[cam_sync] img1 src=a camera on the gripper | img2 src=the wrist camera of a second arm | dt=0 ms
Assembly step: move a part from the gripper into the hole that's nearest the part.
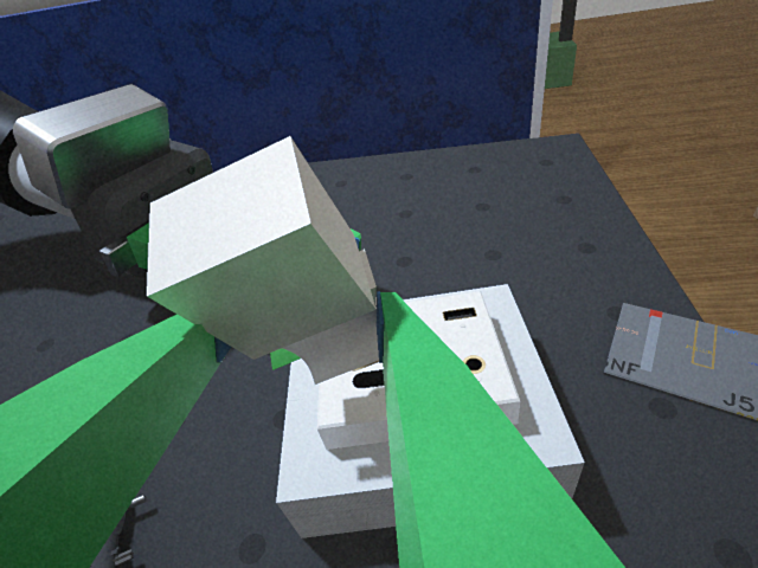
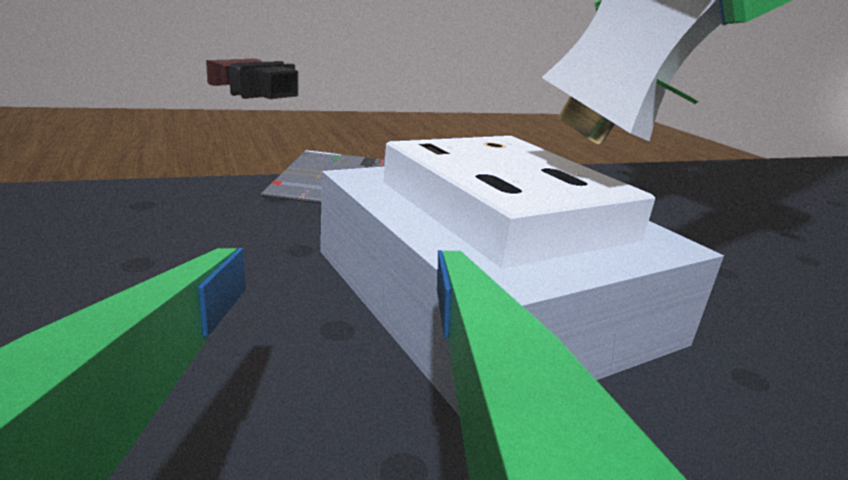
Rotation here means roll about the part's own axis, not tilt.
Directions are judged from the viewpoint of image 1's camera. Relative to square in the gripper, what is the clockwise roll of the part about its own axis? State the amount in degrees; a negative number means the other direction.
-15
